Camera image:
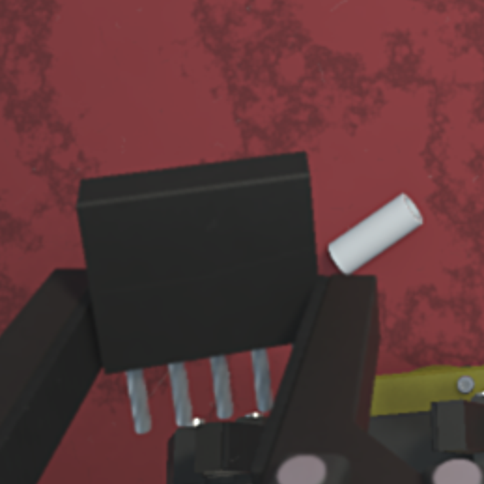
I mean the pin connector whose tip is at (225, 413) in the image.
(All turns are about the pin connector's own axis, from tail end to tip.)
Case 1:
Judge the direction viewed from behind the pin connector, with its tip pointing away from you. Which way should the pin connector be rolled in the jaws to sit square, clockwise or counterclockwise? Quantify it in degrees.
17 degrees clockwise

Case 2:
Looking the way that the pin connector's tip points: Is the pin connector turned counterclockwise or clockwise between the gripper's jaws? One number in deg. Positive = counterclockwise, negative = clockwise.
17

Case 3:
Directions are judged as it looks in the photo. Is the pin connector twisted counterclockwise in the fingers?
Yes

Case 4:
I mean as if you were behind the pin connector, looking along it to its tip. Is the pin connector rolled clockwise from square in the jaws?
No
